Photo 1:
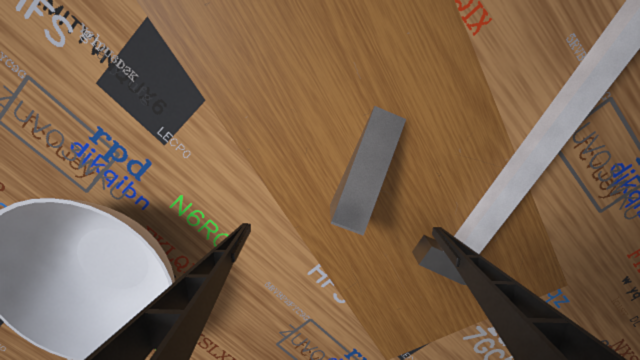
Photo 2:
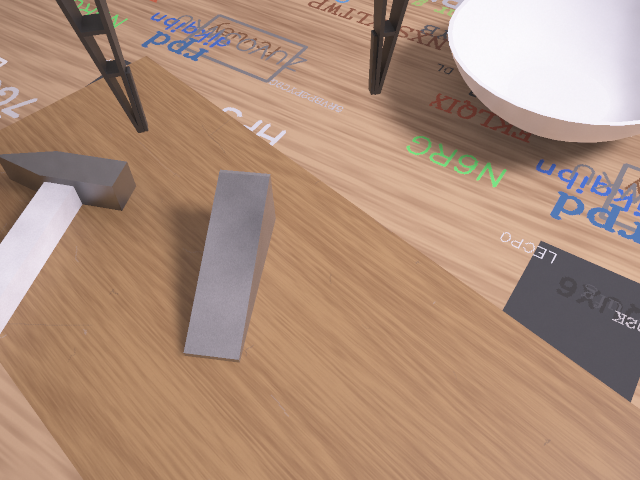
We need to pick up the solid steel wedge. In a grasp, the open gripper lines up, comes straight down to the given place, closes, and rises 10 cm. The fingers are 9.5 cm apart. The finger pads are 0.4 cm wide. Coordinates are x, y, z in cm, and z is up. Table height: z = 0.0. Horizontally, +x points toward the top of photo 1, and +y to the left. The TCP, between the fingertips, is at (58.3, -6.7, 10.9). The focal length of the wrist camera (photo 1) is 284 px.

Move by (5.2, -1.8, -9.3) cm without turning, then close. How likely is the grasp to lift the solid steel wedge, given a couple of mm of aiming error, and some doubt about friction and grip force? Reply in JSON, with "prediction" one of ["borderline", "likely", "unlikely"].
{"prediction": "unlikely"}

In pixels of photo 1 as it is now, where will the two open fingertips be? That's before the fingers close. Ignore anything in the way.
(297, 110) and (420, 112)

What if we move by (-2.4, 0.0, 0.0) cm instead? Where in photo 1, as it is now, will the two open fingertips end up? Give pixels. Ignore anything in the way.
(254, 266) and (427, 270)

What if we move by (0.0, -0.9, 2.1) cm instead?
(259, 249) and (469, 253)
